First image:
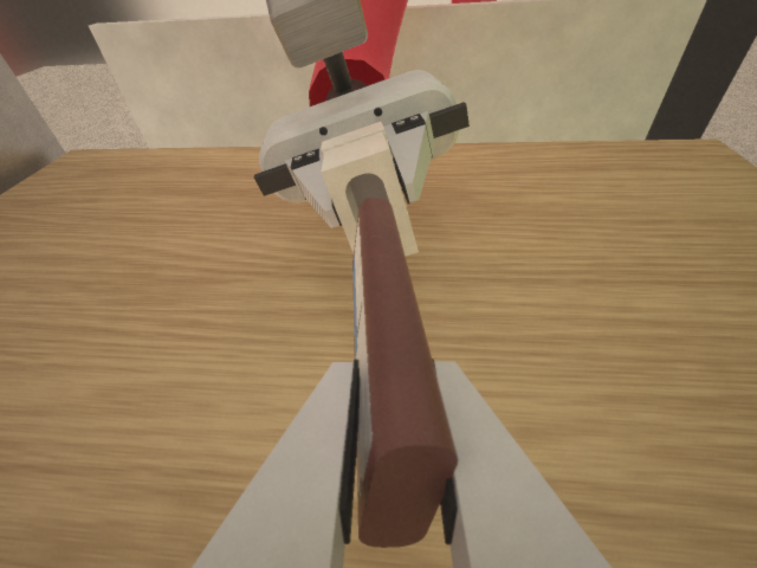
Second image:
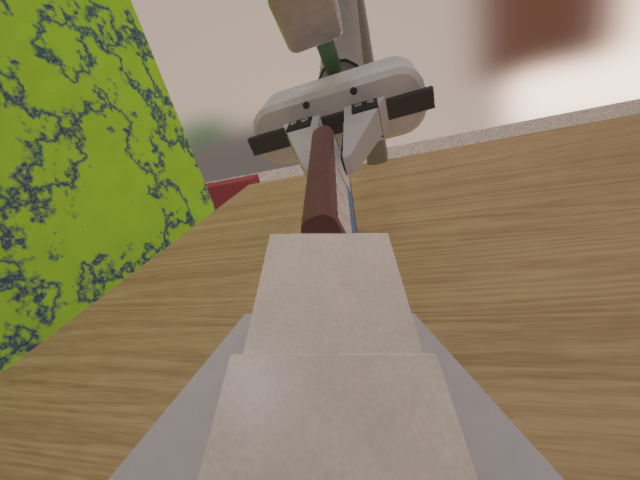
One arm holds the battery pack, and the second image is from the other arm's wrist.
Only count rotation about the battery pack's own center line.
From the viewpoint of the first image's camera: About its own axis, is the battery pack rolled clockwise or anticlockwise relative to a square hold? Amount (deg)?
clockwise, 9.2°
